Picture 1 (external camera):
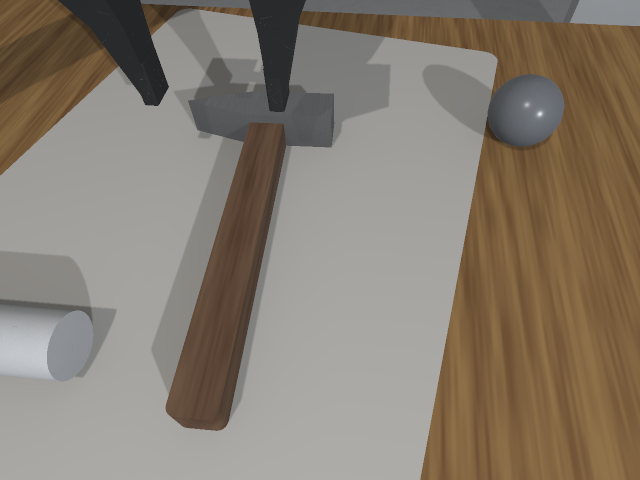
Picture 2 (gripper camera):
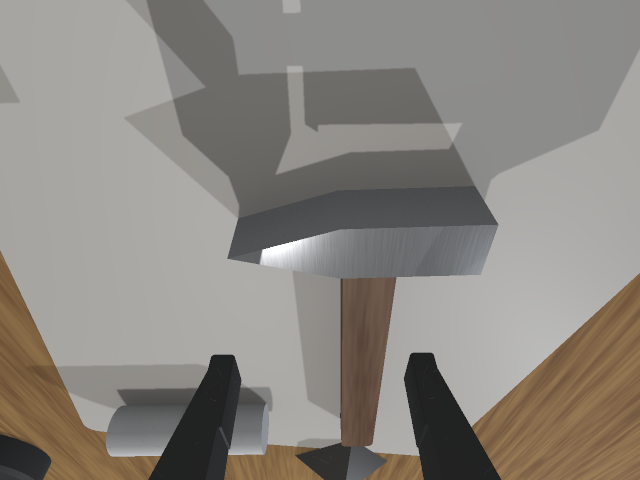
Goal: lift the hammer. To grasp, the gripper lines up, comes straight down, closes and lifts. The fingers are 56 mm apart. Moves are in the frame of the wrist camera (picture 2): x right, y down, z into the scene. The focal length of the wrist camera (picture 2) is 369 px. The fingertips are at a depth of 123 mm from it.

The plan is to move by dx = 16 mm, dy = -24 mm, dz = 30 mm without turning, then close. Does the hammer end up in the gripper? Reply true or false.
true
